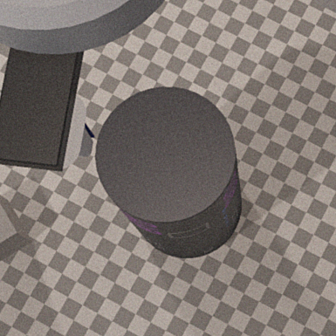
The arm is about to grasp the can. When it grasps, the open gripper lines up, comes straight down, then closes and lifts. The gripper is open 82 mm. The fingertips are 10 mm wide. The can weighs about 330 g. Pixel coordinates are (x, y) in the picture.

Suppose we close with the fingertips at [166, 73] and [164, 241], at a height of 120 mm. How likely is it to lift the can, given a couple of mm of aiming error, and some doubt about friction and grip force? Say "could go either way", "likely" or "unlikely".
could go either way
